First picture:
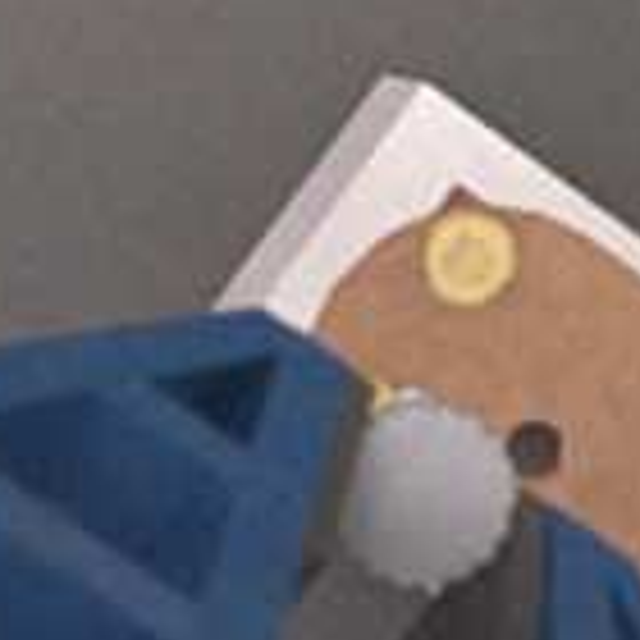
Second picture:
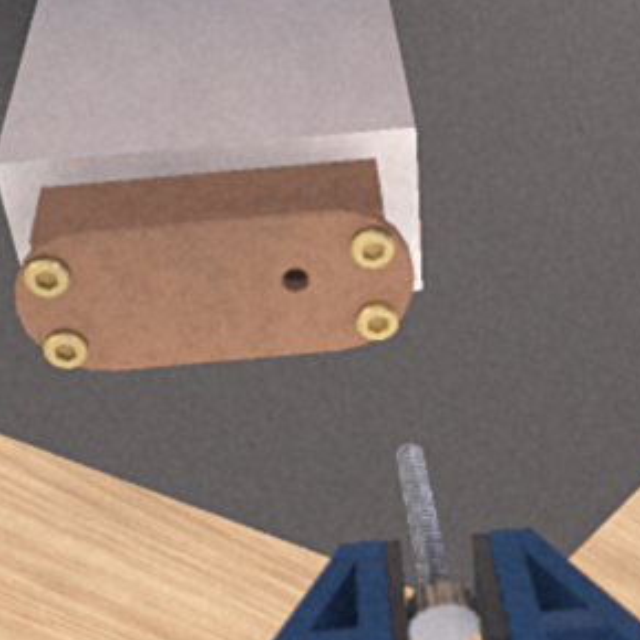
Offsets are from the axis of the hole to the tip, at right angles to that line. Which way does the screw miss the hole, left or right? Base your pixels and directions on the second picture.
right
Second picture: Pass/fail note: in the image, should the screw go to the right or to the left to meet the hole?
To the left
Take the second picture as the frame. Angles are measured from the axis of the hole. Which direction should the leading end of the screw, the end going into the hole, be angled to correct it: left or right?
right
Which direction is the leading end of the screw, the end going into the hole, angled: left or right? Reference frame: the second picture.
left
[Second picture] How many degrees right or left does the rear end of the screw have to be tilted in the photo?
2° left.
